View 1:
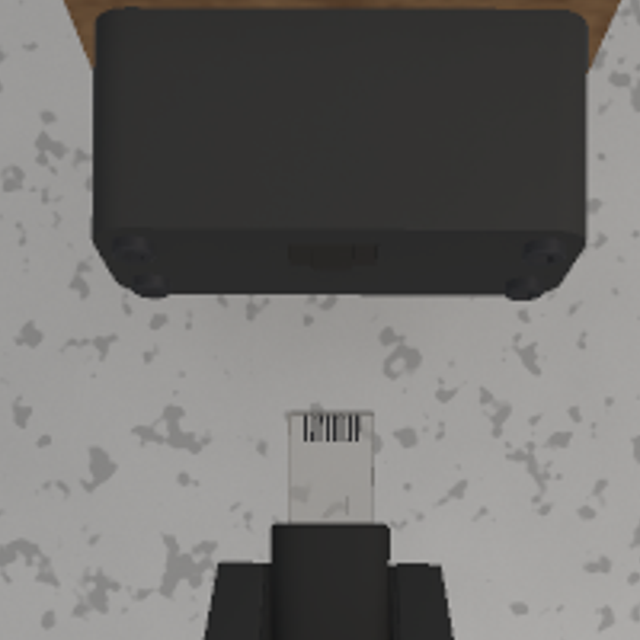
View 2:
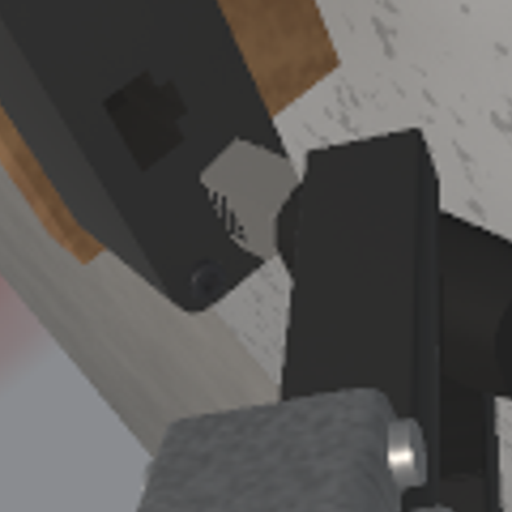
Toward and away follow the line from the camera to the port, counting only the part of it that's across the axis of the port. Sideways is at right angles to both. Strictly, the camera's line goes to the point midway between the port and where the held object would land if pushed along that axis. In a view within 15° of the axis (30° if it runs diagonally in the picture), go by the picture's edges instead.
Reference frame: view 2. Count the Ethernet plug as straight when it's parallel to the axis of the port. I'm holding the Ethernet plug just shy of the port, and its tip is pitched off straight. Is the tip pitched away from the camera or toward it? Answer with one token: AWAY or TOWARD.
TOWARD
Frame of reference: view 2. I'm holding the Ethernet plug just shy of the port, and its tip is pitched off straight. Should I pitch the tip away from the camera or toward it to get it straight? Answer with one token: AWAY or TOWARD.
AWAY
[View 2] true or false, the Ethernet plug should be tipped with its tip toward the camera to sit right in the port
false
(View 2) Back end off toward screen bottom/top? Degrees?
Toward screen top, 6°
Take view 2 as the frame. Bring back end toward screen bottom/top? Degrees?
Toward screen bottom, 6°
